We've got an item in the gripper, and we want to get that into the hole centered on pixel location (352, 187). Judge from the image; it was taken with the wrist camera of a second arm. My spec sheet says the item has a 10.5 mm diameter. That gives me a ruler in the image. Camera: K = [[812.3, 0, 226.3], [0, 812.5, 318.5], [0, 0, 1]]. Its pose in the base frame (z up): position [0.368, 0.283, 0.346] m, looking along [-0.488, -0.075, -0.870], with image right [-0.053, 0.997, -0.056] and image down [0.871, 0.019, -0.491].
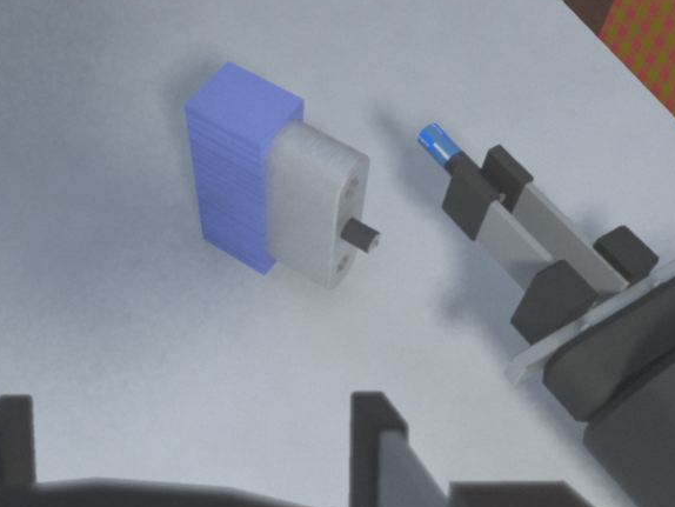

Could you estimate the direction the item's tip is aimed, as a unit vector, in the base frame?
[-0.83, -0.56, 0.01]
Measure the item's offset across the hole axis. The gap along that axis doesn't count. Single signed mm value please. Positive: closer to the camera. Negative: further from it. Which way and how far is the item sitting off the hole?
-27.3
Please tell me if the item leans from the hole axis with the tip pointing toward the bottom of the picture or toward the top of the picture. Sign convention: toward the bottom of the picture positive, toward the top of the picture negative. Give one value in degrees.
-17
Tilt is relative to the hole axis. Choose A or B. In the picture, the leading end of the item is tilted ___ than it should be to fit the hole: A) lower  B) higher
B
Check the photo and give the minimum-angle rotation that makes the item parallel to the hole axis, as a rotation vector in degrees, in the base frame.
[0, 0, 21]
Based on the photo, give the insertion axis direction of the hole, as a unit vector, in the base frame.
[-0.57, -0.82, 0.00]
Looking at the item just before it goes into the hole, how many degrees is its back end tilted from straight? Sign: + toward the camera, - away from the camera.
+13°
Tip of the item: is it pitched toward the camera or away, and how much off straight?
Away, 13°
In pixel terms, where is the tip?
(426, 132)
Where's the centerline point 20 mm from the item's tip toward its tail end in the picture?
(457, 163)
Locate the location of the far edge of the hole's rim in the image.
(355, 189)
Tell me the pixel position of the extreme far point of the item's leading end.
(431, 136)
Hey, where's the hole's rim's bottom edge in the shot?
(345, 200)
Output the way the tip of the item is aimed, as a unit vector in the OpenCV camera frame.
[-0.51, -0.74, 0.44]
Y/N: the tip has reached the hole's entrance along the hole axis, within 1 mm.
no
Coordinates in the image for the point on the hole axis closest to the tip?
(371, 198)
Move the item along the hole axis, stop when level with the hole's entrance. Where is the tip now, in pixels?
(408, 123)
